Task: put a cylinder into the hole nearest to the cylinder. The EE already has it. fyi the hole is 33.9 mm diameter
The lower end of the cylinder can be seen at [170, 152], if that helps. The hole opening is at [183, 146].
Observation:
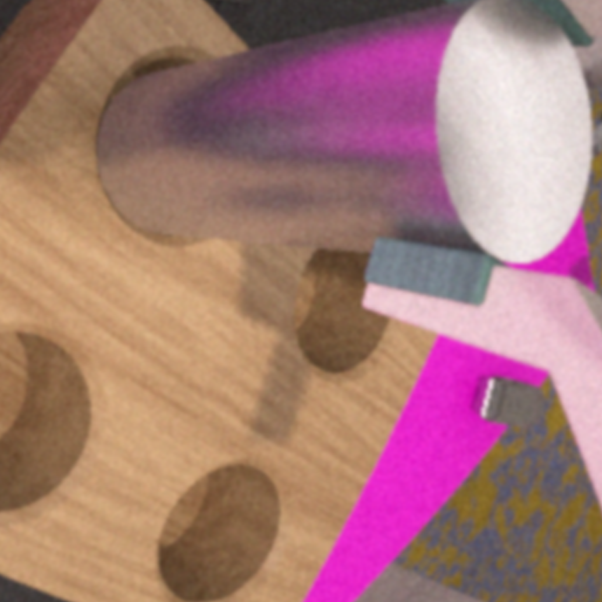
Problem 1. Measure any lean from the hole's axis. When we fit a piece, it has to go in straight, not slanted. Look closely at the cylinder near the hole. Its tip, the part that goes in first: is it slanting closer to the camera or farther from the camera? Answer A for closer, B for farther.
B

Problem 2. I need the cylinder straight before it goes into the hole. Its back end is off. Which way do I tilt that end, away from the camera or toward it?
Away from the camera.

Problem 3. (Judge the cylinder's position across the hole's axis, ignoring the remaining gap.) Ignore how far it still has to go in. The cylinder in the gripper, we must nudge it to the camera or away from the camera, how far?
Away from the camera, 5.5 mm.

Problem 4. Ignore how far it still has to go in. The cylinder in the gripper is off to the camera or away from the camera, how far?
To the camera, 5.5 mm.

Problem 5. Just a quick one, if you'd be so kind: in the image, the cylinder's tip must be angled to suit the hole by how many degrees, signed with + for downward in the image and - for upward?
-3°

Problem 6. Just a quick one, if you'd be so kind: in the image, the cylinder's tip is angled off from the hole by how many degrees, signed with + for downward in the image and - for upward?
+3°

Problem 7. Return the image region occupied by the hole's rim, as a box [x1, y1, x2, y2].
[105, 56, 252, 236]

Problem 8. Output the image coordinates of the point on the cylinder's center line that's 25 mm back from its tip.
[252, 146]

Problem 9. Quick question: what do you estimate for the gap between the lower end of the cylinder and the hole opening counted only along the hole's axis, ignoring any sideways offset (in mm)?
3.7

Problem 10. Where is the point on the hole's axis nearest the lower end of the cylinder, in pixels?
[195, 146]

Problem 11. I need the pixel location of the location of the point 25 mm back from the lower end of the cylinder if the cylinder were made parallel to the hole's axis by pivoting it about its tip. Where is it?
[262, 156]

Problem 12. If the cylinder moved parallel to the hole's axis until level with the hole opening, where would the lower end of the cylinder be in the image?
[159, 152]
